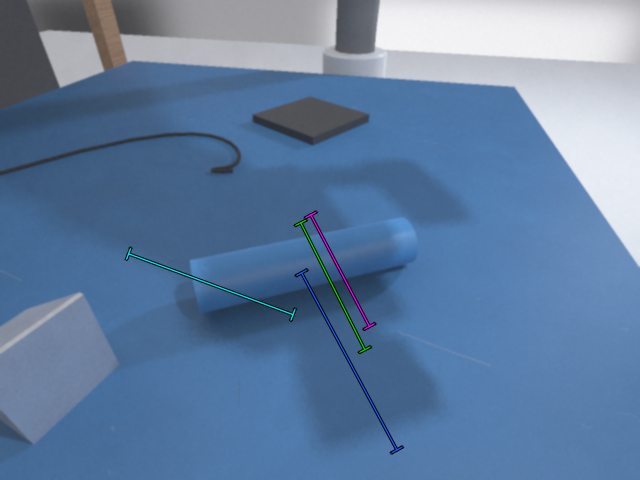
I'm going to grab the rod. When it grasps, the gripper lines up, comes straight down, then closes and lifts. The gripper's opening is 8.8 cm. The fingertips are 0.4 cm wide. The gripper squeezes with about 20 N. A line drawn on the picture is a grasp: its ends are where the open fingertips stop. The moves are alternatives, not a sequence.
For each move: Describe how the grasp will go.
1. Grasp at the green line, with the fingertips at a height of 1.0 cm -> It's held firmly, and lifts cleanly.
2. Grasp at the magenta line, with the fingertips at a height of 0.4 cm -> It's held firmly, and lifts cleanly.
